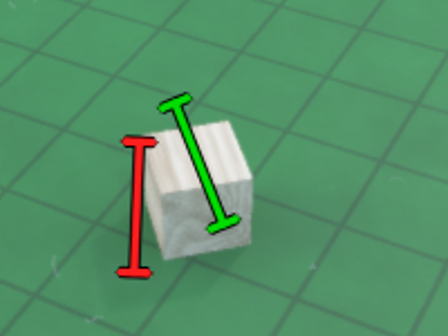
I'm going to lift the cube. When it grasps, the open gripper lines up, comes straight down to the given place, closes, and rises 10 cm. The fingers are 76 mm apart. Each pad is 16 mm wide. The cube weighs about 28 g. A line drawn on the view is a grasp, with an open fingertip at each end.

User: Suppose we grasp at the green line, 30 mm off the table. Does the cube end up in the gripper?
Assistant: Yes.
